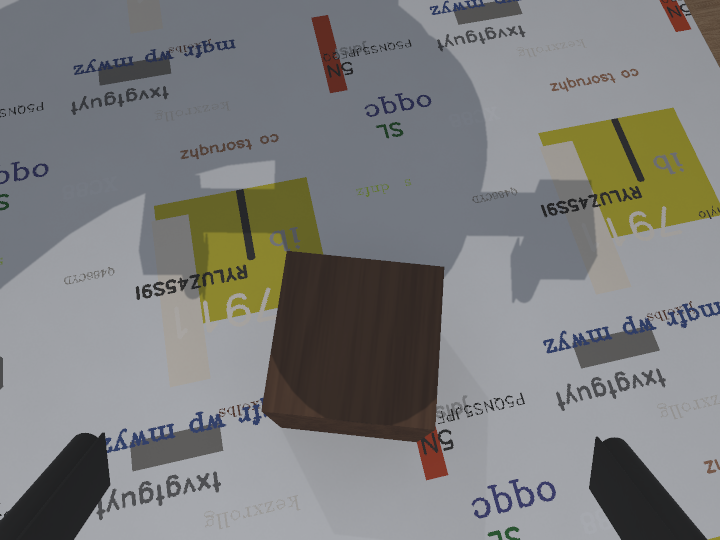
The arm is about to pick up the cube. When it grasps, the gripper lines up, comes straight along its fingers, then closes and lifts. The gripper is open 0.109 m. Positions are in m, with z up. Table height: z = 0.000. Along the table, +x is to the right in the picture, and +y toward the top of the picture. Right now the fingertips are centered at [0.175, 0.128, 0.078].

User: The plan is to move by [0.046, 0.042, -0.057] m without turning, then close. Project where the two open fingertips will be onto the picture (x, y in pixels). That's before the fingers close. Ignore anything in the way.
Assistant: [327, 337] and [643, 340]

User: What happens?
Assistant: A finger hits the cube on the way in.

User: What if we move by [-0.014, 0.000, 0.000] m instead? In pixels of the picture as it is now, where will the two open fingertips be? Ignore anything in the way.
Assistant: [43, 458] and [529, 462]

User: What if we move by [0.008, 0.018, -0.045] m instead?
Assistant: [198, 402] and [551, 406]

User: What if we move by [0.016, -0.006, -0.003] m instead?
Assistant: [178, 486] and [658, 490]

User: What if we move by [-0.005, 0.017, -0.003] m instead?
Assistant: [101, 386] and [555, 390]
